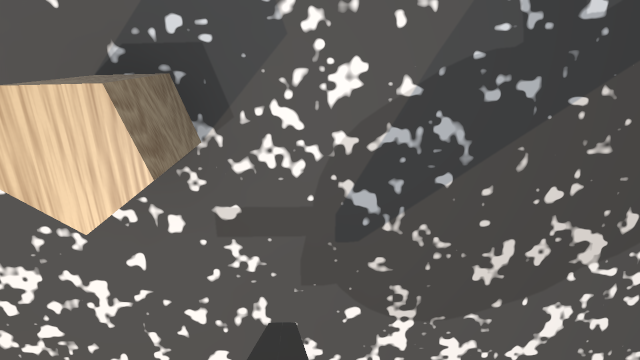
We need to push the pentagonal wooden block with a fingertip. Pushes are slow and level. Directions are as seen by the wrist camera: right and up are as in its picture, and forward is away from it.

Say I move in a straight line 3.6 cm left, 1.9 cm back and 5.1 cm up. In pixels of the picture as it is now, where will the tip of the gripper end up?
(138, 164)

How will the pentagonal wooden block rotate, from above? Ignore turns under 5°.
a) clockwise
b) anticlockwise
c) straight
b

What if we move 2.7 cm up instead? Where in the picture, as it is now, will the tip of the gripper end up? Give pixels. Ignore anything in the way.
(283, 245)
